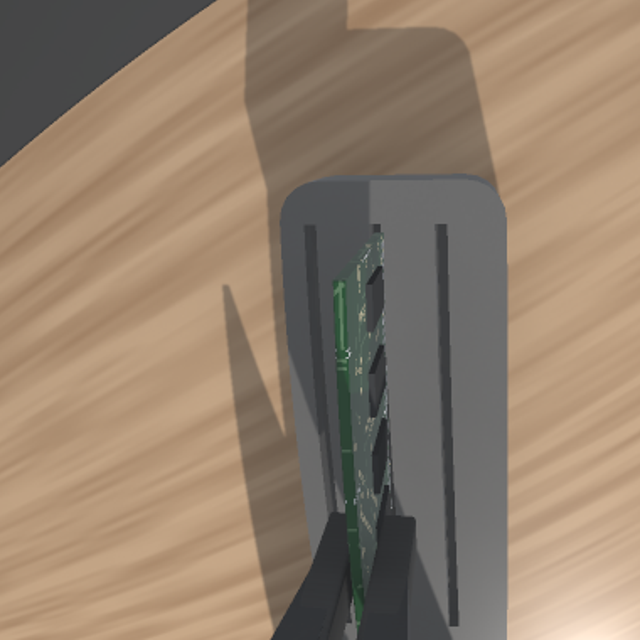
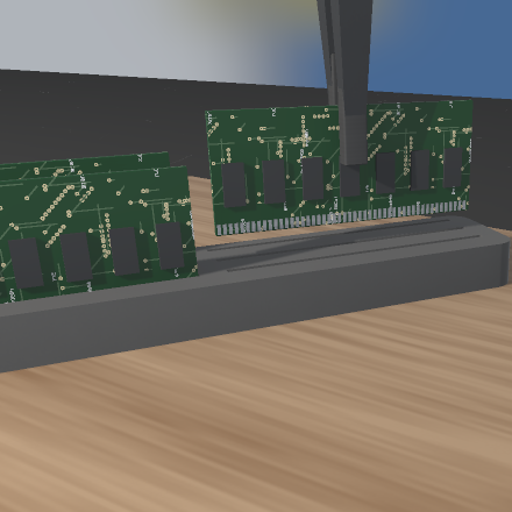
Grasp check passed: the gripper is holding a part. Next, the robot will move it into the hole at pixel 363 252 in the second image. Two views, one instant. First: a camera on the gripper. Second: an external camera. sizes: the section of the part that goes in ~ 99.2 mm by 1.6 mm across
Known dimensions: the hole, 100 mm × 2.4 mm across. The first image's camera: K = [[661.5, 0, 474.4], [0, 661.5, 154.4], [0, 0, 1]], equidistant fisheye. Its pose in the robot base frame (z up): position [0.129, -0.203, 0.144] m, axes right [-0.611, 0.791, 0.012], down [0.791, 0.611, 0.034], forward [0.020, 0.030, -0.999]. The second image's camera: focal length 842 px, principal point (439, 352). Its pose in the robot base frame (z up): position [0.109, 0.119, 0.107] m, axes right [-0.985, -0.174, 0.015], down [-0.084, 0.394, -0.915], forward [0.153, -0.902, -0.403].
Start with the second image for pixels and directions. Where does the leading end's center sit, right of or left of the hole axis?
Left
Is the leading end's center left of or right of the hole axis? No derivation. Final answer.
Left
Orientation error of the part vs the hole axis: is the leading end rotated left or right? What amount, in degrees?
1° left
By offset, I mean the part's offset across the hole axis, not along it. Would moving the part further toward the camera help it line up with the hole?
Yes
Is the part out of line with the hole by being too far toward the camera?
No
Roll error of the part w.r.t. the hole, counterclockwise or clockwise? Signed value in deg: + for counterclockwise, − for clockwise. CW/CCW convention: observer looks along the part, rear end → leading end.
-1
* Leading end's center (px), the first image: (386, 474)
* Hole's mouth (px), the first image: (447, 456)
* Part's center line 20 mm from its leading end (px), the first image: (375, 527)
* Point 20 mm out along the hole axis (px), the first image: (444, 505)
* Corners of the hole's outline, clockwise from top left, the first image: (435, 233), (447, 232), (458, 621), (448, 621)
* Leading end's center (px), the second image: (350, 221)
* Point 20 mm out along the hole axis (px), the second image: (362, 197)
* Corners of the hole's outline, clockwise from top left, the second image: (231, 269), (476, 235), (479, 236), (233, 271)
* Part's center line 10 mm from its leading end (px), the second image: (349, 195)
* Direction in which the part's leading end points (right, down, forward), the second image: [-0.03, 0.91, 0.41]
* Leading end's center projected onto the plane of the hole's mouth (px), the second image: (350, 243)
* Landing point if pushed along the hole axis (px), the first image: (390, 455)
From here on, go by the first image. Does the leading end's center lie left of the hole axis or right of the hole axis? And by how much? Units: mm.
11.9 mm left
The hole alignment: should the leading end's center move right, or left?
Right
